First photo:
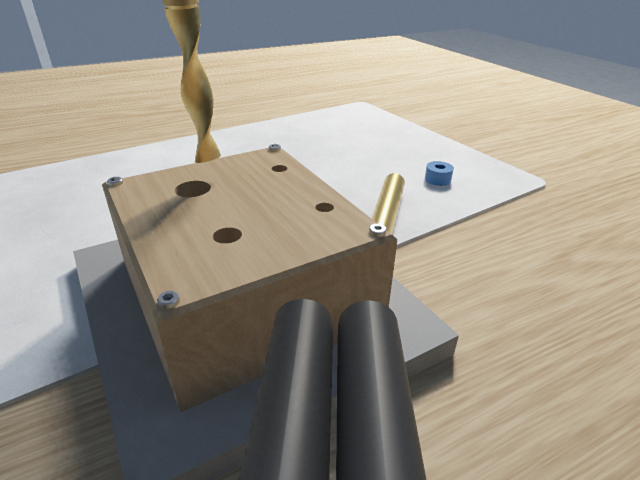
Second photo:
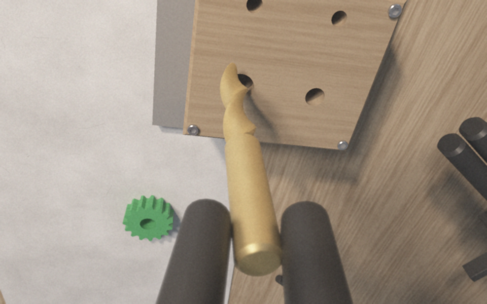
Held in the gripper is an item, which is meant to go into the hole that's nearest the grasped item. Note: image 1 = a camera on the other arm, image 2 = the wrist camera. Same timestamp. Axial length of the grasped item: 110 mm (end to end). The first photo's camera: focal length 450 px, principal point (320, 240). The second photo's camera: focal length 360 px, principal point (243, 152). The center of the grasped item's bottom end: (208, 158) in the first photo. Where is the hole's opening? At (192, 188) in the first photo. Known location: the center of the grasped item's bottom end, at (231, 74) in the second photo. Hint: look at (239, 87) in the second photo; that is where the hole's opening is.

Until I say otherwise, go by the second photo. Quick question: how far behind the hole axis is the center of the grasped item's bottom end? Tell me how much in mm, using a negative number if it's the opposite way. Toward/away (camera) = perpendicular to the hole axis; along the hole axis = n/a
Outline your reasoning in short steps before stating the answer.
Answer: The second photo: leading end at (231, 74), hole at (239, 87)
The first photo: leading end at (208, 158), hole at (192, 188)
Let g be the gap along the axis, d the offset away from the second photo's camera, and s the offset to the right in the second photo
s ≈ -2.8 mm
In the second photo it looks -6.8 mm out along the axis: 0.42 g + 0.91 d + 0.02 s = -6.8
In the first photo it looks 12.3 mm out along the axis: 0.89 g - 0.24 d - 0.39 s = 12.3
Solving: g = 9.4 mm, d = -11.8 mm
Final answer: -11.8

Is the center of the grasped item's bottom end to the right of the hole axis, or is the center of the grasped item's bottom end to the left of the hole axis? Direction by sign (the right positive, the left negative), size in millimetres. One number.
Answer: -2.8

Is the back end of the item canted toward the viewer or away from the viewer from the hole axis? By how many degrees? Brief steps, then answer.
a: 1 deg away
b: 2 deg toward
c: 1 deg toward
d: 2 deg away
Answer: Leading end at (231, 74)
50 mm back along its center line: (239, 130)
If it were straight, that would be at (239, 126)
The difference has a component of 3.9 px away from the viewer
At about 2.28 px/mm, that's 3.9 / 2.28 = 1.7 mm
Its back end leans asin(1.7 / 50) = 2° that way, so its leading end points toward the viewer
Final answer: d
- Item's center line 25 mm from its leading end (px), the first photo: (198, 103)
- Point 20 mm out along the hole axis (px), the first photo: (185, 145)
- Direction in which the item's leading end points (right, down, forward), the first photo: [0.02, 0.81, 0.58]
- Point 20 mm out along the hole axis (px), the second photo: (242, 104)
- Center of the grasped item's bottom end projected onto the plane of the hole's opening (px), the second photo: (230, 67)
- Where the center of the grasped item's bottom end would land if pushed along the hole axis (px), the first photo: (210, 177)

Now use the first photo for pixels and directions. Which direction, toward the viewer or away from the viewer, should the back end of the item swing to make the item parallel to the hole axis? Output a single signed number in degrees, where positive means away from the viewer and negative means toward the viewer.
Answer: 1
